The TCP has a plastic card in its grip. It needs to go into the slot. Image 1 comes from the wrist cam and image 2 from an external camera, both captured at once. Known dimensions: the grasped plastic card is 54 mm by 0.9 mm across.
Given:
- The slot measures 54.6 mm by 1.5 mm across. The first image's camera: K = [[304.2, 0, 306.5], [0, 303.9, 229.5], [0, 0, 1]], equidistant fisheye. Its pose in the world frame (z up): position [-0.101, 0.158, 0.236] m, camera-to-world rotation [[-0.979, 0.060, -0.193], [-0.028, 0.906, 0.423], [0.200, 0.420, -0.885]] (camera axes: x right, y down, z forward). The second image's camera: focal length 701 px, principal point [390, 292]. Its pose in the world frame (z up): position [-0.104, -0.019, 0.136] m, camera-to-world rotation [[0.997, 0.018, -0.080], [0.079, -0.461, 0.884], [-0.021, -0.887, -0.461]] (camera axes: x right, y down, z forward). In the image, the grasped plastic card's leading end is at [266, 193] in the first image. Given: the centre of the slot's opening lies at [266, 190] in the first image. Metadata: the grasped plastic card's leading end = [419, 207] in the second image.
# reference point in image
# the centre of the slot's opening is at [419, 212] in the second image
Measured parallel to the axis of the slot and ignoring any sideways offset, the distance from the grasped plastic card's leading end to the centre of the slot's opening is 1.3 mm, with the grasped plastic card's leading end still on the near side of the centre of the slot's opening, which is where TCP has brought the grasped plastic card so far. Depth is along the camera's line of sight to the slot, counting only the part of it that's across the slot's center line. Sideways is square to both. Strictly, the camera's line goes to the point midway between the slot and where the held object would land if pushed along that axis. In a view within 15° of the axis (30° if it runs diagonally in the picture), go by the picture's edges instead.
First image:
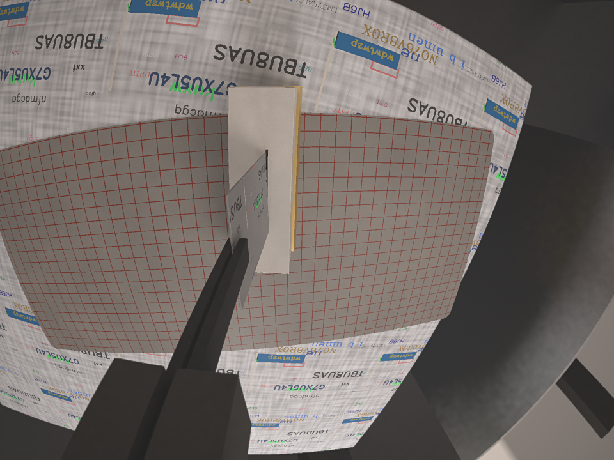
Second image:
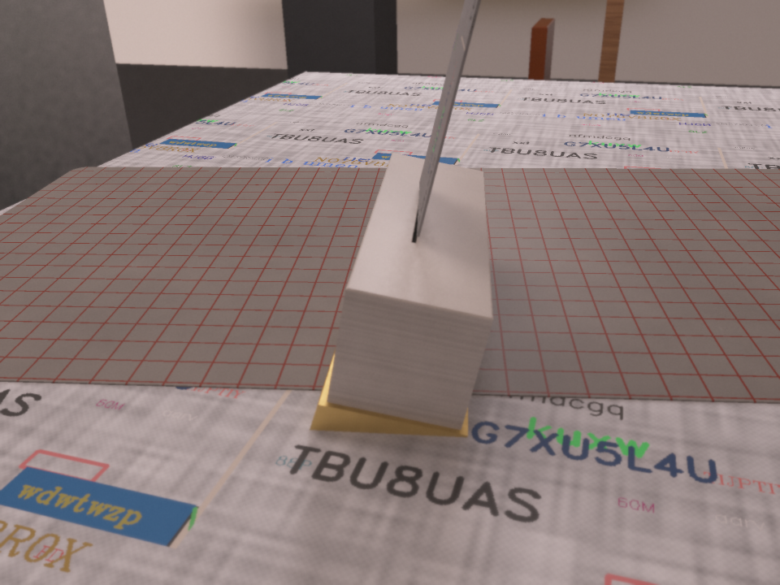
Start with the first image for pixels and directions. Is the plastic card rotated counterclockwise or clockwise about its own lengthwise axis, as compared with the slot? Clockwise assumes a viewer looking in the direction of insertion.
counterclockwise
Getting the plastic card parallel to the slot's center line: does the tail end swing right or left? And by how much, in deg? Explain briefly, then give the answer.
Tip at [266, 193]
50 mm back along its center line: [251, 223]
If it were straight, that would be at [254, 223]
The difference has a component of 3.2 px left
At about 1.97 px/mm, that's 3.2 / 1.97 = 1.6 mm
Its tail end leans asin(1.6 / 50) = 2° that way, so its tip points right
Answer: right, 2°
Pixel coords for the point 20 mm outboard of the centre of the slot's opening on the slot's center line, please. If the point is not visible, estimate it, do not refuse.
[262, 199]
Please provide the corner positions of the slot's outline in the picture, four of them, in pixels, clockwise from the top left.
[265, 150], [267, 150], [267, 226], [265, 226]
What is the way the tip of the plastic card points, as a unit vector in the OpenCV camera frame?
[0.03, -0.42, 0.91]
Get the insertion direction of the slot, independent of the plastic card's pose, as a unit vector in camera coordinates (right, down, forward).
[0.00, -0.42, 0.91]
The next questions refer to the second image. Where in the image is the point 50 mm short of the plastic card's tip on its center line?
[454, 68]
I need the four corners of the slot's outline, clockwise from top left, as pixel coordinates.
[421, 187], [425, 188], [416, 242], [412, 241]
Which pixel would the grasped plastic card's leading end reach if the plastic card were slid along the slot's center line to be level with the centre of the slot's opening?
[418, 210]
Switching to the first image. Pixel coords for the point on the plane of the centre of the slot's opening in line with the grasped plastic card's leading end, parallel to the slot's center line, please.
[266, 192]
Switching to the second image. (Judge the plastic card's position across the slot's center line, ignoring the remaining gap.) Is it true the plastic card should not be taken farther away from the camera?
Yes
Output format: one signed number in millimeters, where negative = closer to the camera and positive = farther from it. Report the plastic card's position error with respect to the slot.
1.9
